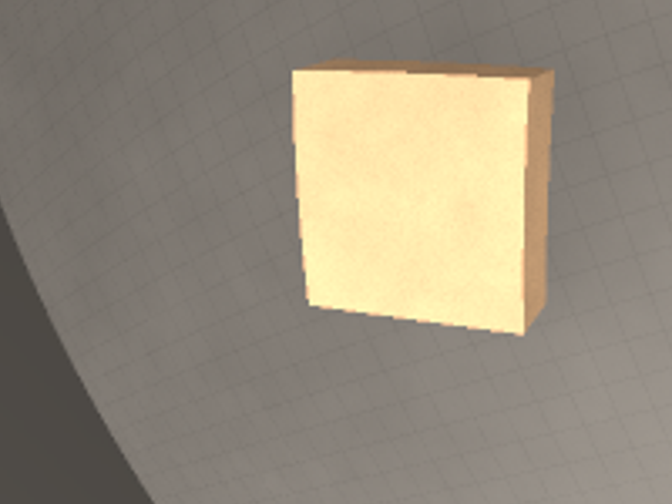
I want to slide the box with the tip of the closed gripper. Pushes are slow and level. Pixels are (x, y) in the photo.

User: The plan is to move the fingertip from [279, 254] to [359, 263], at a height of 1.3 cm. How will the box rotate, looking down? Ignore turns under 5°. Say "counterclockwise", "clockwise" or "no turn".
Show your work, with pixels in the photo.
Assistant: In the photo, it goes mostly right.
The center of mass is at [419, 190].
The push's line passes below the center of mass.
Pushing right, below the center of mass, turns it counterclockwise.
Answer: counterclockwise
